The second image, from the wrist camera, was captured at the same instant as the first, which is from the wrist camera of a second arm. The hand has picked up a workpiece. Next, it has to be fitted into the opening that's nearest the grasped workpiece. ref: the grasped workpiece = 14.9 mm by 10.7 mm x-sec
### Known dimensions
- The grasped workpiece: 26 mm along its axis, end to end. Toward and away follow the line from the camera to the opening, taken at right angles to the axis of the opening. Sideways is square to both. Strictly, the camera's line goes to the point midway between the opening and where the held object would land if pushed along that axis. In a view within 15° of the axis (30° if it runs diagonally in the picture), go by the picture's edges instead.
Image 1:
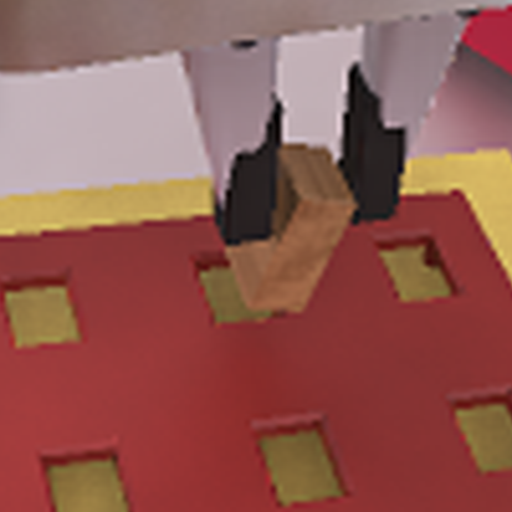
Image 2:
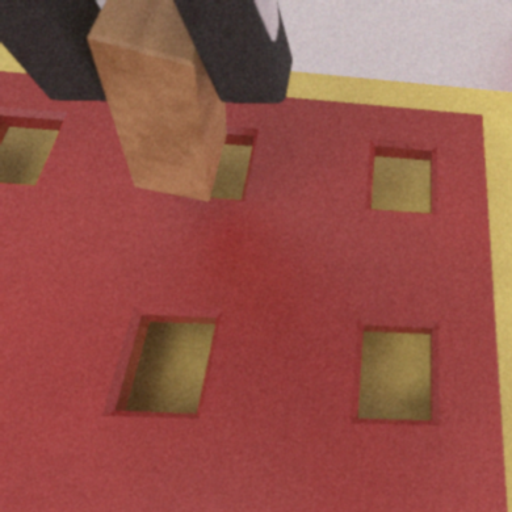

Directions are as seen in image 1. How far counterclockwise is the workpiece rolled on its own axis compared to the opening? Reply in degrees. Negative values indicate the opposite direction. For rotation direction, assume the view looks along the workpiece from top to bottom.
0
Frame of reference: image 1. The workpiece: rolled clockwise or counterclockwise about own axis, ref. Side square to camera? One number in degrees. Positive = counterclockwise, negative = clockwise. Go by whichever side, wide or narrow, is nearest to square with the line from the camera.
34
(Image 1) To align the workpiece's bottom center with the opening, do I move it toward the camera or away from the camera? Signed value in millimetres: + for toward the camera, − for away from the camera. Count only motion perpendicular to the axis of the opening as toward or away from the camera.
-9.3
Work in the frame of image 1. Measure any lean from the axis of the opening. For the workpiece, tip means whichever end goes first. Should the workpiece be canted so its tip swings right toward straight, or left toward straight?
Right
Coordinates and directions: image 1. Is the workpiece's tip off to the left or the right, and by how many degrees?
The left, 11°
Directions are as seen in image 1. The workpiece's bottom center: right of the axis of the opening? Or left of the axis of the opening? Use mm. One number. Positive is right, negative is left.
4.4
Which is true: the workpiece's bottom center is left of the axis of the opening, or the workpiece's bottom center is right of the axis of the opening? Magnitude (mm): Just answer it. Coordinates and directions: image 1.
4.4 mm right
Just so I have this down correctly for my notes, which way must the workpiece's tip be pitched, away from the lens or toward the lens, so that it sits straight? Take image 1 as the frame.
Away
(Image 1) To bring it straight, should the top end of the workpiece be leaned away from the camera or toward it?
Lean it 6 degrees toward the camera.
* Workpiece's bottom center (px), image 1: [261, 281]
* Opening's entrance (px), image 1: [237, 284]
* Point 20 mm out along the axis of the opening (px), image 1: [252, 206]
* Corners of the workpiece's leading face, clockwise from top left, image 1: [226, 252], [275, 256], [298, 311], [247, 308]
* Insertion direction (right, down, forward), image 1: [-0.06, 0.70, 0.71]
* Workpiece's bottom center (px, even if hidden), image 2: [183, 160]
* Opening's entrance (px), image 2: [214, 160]
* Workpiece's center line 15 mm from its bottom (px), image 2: [171, 85]
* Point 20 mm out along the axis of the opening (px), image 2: [177, 70]
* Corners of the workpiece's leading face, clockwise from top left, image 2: [161, 121], [223, 136], [207, 200], [139, 186]
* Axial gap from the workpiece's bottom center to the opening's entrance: 11.2 mm
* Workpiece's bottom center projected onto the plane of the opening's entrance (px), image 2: [205, 202]
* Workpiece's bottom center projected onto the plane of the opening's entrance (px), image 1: [252, 324]
